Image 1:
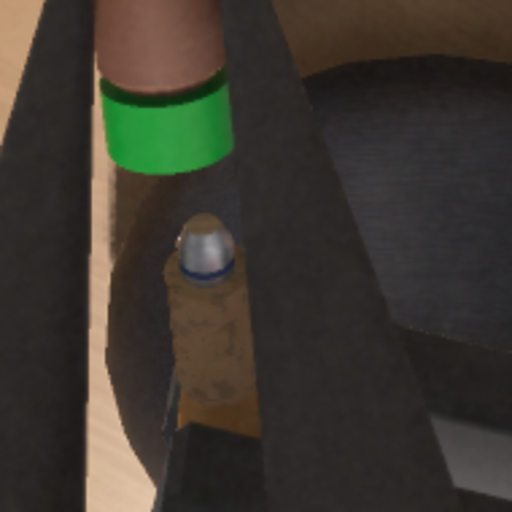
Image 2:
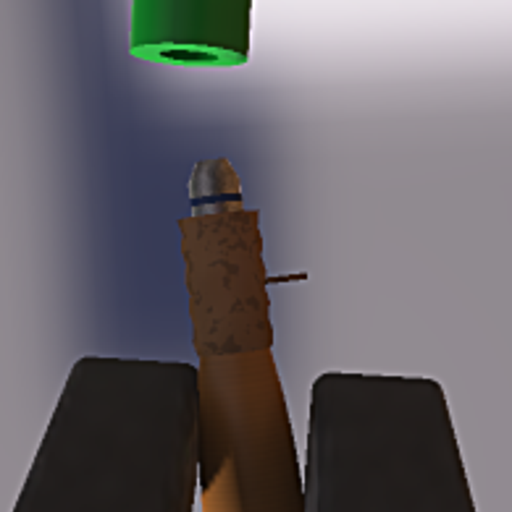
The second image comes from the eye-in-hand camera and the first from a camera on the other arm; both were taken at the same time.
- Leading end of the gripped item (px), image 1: (202, 224)
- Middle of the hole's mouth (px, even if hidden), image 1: (172, 141)
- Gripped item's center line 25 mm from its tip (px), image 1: (224, 426)
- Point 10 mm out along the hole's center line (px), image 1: (183, 241)
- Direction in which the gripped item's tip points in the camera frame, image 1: [-0.08, -0.87, -0.48]
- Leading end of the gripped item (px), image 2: (211, 160)
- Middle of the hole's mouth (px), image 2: (189, 55)
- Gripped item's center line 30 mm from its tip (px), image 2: (248, 463)
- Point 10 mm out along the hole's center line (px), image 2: (183, 160)
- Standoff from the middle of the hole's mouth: 10.0 mm
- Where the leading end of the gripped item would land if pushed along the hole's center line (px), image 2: (217, 54)
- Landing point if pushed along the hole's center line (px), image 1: (192, 125)
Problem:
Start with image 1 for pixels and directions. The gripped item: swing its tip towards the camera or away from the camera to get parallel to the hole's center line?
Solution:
Away
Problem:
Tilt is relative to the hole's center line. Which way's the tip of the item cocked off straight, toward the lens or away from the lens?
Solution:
Toward
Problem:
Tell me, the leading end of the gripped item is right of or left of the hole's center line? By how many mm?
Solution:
Right, 1.9 mm
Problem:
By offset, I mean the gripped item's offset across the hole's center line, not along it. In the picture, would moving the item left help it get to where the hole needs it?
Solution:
Yes
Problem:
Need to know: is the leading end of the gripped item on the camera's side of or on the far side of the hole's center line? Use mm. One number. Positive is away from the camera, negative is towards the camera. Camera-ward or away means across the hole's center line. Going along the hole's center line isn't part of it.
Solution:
2.6
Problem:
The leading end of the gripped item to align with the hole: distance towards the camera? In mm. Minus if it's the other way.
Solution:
2.6
